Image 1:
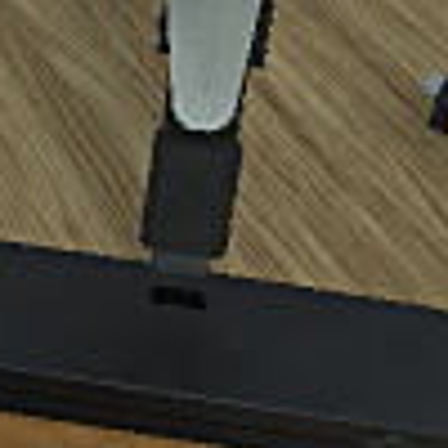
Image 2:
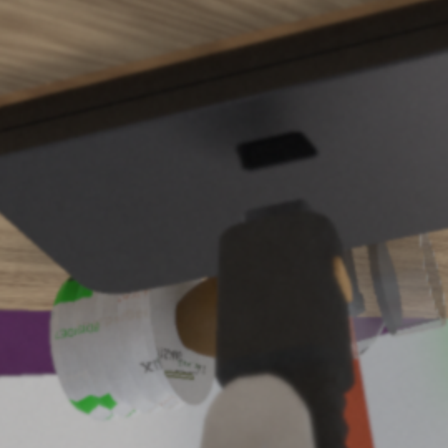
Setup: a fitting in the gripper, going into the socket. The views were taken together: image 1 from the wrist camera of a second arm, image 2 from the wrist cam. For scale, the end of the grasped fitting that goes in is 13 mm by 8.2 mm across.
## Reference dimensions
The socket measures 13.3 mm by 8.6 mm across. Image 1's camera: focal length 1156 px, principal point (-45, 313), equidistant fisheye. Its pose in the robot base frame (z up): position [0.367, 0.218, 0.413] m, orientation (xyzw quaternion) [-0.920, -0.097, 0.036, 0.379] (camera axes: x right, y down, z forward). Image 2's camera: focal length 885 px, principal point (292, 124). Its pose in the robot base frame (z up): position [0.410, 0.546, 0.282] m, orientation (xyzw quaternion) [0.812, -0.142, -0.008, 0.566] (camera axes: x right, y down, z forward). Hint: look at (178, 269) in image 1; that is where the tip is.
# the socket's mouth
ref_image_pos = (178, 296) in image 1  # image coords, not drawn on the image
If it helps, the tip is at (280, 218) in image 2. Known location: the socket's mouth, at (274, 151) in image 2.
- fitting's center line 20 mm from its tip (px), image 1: (192, 181)
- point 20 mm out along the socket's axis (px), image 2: (283, 258)
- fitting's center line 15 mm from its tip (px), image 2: (283, 294)
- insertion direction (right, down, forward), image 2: [-0.08, -0.81, 0.58]
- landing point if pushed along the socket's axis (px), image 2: (276, 169)
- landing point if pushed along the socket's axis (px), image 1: (172, 307)
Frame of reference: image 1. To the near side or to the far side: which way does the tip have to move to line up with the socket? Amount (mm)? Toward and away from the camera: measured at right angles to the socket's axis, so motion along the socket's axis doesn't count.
5 mm to the far side
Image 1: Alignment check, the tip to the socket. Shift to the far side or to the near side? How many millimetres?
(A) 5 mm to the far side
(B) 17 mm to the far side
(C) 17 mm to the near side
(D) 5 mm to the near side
A
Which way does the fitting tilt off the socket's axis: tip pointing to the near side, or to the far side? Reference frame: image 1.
near side
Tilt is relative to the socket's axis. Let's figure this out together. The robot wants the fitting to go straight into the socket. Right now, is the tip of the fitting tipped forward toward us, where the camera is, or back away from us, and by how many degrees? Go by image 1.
Forward toward us, 9 degrees.
